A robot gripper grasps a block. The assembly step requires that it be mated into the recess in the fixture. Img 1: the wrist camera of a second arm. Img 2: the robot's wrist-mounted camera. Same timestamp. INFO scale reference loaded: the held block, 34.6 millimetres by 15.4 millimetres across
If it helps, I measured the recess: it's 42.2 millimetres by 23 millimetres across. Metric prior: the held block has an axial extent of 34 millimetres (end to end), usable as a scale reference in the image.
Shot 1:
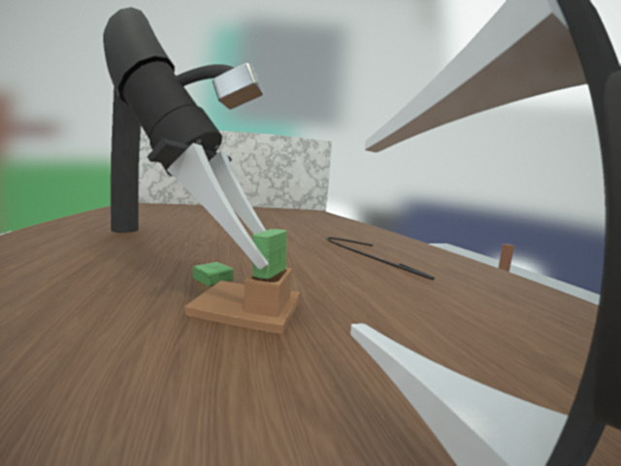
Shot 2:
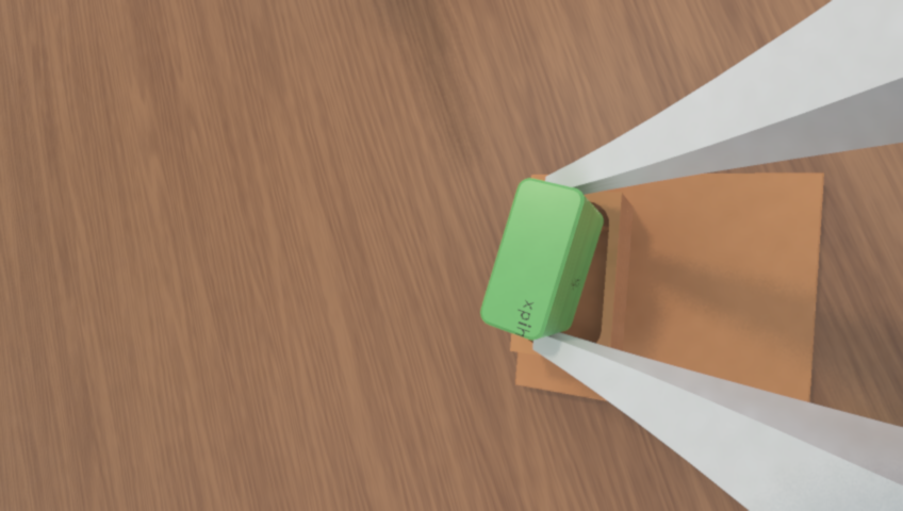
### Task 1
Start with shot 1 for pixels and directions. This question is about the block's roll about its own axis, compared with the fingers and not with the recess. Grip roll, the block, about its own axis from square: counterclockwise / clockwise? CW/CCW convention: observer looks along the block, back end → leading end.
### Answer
Clockwise
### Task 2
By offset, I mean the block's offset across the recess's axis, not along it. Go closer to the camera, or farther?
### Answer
Farther.
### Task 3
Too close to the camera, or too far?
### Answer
Too close.
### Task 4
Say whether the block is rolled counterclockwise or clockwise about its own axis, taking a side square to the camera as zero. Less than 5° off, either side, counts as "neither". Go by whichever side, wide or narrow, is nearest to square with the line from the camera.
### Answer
Clockwise
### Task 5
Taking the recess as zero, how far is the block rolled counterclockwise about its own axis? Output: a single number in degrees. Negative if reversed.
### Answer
-12
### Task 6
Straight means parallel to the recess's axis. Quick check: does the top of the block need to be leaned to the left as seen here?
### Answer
No.
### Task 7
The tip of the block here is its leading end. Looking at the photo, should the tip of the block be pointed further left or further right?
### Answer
It should be pointed further left.
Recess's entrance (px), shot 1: (270, 273)
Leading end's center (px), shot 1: (270, 272)
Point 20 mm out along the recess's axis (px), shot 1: (271, 251)
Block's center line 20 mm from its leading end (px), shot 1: (270, 249)
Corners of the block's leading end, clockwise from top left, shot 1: (252, 276), (271, 266), (286, 268), (267, 279)
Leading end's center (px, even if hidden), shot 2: (560, 266)
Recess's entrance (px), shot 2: (563, 274)
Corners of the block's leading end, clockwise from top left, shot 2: (554, 203), (603, 215), (567, 330), (520, 314)
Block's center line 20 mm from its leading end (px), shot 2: (544, 261)
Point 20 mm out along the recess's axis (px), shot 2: (545, 272)
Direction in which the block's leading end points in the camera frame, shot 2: [0.40, 0.08, 0.91]
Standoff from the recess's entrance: 2.2 mm
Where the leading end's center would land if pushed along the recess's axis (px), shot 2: (562, 266)
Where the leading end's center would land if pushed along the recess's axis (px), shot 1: (269, 274)
